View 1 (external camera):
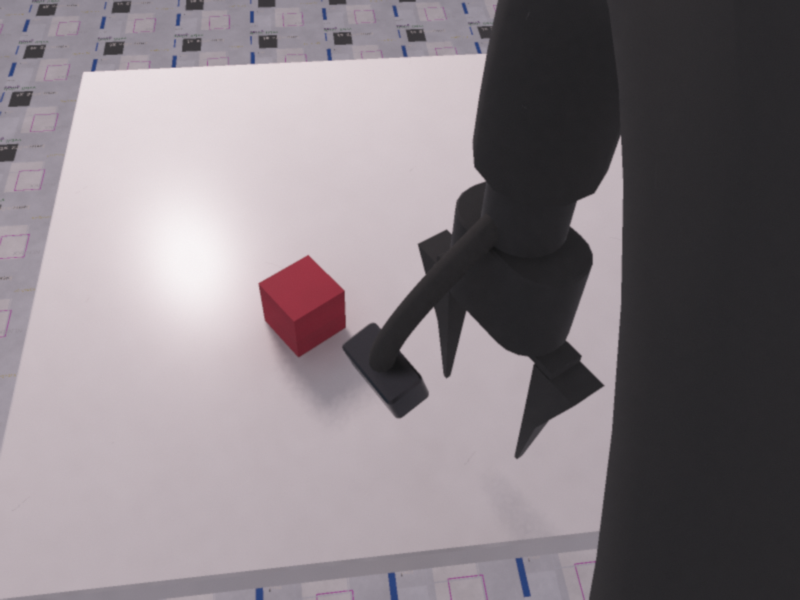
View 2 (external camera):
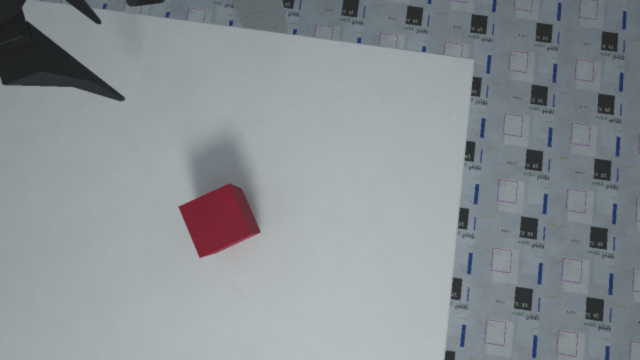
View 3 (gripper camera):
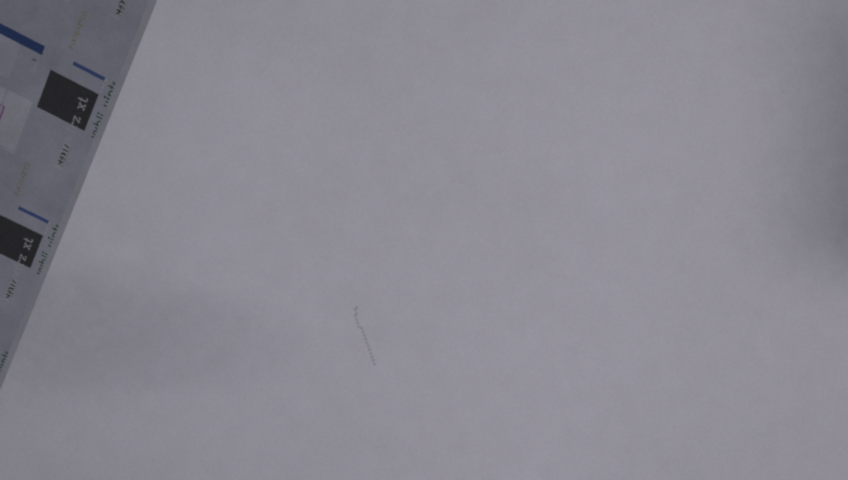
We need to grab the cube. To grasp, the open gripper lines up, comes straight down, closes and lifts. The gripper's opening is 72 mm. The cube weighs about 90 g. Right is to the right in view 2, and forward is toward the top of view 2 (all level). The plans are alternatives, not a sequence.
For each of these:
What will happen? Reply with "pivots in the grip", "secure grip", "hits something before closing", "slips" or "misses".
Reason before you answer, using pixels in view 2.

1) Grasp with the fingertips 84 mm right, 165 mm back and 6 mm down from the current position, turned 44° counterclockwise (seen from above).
Open fingertips: [165, 234] and [241, 272]
Their height above the table: 40 mm
Way in: clear.
The fingers overlap it by 6 mm from their tips.
They meet a corner or a slope.
That's too steep for friction to hold.
Answer: slips

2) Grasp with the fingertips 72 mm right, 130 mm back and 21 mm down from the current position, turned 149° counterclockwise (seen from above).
Open fingertips: [186, 251] and [205, 171]
Their height above the table: 25 mm
Way in: clear.
The fingers overlap it by 21 mm from their tips.
They meet a corner or a slope.
That's too steep for friction to hold.
Answer: slips

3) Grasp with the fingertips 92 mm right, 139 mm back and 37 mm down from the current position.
Open fingertips: [211, 185] and [235, 258]
Their height above the table: 10 mm
Way in: clear.
The fingers overlap it by 37 mm from their tips.
Width at the pads: 46 mm
Once gripped, the pads press on it about 5° from head-on.
Weight: about 90 g
Center of mass: [222, 220], 4 mm horizontally from the middle of where it's gripped
The pads can hold that.
Answer: secure grip

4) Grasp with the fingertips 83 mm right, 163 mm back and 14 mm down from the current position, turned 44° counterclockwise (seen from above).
Open fingertips: [168, 231] and [242, 268]
Their height above the table: 32 mm
Way in: clear.
The fingers overlap it by 15 mm from their tips.
They meet a corner or a slope.
That's too steep for friction to hold.
Answer: slips

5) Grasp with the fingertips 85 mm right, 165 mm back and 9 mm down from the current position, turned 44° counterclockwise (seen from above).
Open fingertips: [168, 233] and [243, 271]
Their height above the table: 37 mm
Way in: clear.
The fingers overlap it by 10 mm from their tips.
They meet a corner or a slope.
That's too steep for friction to hold.
Answer: slips

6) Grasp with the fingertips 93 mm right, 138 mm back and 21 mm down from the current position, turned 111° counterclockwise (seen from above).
Open fingertips: [188, 247] and [251, 193]
Their height above the table: 25 mm
Way in: clear.
The fingers overlap it by 21 mm from their tips.
Width at the pads: 49 mm
Once gripped, the pads press on it about 15° from head-on.
Weight: about 90 g
Center of mass: [222, 220], 1 mm horizontally from the middle of where it's gripped
The pads can hold that.
Answer: secure grip

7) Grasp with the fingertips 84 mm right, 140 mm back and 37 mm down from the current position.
Open fingertips: [202, 186] and [227, 259]
Their height above the table: 9 mm
Way in: clear.
The fingers overlap it by 37 mm from their tips.
Width at the pads: 46 mm
Once gripped, the pads press on it head-on.
Weight: about 90 g
Center of mass: [222, 220], 11 mm horizontally from the middle of where it's gripped
The pads can hold that.
Answer: secure grip

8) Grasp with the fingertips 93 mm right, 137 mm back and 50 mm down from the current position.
Open fingertips: [216, 184] and [240, 254]
Their height above the table: -4 mm
Way in: a finger hits the table at [241, 254].
Answer: hits something before closing
